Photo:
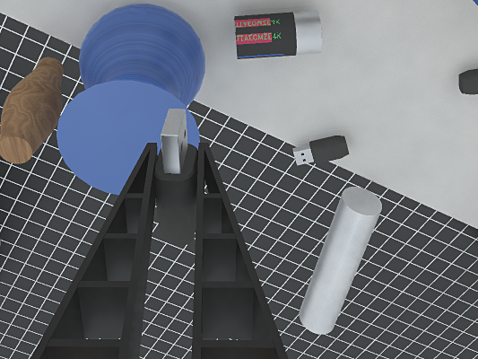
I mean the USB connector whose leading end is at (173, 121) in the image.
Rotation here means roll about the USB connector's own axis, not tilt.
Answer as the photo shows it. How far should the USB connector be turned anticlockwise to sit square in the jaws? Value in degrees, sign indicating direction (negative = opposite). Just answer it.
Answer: 7
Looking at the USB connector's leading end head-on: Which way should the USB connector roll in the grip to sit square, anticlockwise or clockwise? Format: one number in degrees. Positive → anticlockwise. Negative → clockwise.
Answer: 7
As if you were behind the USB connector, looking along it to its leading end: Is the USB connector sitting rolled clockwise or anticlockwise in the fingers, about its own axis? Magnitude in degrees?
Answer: anticlockwise, 7 deg
